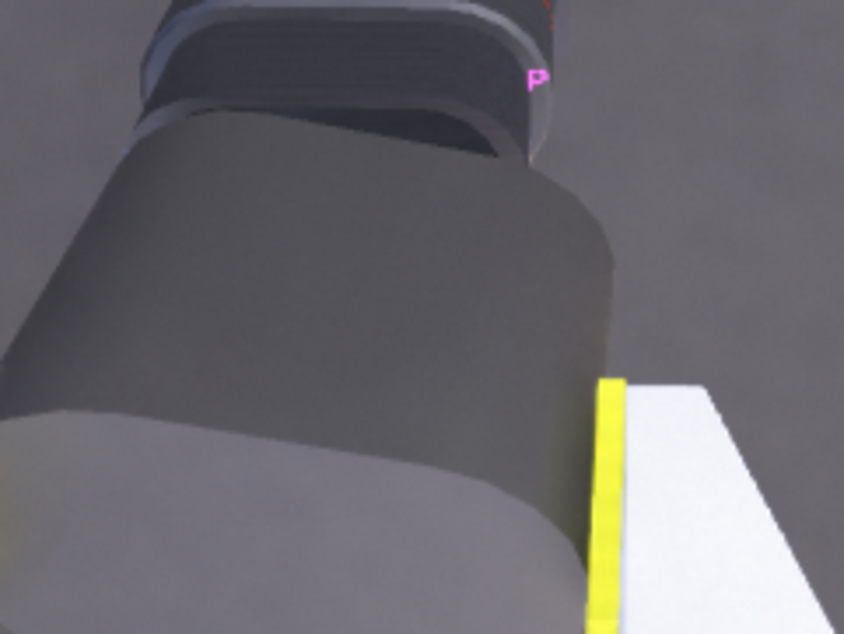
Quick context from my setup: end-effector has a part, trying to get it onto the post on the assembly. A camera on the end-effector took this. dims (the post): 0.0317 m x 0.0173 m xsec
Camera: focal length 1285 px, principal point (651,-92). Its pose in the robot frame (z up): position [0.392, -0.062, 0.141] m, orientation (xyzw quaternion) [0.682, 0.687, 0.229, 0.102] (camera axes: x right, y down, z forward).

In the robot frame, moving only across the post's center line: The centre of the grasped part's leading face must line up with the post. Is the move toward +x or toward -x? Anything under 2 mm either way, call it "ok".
ok
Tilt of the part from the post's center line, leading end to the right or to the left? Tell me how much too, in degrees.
4° right
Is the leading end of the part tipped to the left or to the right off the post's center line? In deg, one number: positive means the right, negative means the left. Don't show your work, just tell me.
4
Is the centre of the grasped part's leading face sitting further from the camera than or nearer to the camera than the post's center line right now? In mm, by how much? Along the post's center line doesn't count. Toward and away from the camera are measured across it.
1 mm further
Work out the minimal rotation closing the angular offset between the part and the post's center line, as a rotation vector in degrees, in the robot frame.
[-5, -2, 0]
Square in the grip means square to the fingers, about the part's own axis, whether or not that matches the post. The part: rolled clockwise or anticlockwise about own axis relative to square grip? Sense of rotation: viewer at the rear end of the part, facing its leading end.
clockwise
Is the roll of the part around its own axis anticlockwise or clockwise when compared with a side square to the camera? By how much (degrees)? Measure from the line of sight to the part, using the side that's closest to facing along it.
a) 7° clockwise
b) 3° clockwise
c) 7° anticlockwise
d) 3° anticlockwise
c
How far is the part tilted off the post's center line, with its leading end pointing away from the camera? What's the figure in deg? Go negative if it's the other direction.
-3
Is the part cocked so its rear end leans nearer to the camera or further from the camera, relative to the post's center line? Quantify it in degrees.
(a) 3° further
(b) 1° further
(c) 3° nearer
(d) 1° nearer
a
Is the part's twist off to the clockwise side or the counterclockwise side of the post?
clockwise
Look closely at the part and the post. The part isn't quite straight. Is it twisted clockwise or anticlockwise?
clockwise
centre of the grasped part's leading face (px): (363,253)
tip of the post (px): (327,186)
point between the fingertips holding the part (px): (308,428)
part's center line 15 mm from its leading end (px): (312,416)
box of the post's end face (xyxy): [121, 95, 527, 269]
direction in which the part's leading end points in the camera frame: [0.03, -0.49, 0.87]
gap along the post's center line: 6 mm
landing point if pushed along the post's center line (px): (374,201)
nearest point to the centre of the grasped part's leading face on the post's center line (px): (314,238)
